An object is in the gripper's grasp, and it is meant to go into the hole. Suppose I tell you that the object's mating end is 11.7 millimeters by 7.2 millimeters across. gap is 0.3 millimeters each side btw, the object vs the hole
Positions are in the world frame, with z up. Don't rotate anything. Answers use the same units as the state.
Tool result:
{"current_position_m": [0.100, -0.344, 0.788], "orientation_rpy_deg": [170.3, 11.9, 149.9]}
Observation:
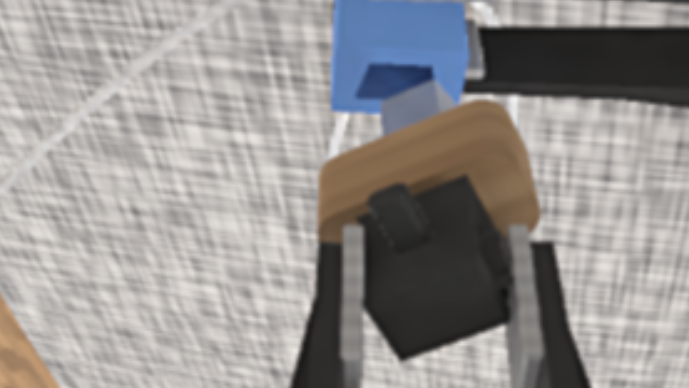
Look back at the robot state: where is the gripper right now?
[0.100, -0.344, 0.788]
